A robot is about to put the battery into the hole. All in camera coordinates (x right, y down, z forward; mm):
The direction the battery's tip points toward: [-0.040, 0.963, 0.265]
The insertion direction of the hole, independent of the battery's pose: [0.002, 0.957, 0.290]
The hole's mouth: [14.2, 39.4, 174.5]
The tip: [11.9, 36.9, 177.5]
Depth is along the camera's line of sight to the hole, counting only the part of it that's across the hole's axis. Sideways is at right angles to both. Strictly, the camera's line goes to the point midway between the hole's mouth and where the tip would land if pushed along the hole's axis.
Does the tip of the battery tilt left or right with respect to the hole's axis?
Left
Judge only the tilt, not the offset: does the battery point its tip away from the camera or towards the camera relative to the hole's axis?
Towards
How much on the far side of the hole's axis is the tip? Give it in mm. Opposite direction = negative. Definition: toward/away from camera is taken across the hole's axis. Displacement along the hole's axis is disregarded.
3.5
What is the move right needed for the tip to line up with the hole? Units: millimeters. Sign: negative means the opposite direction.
2.6
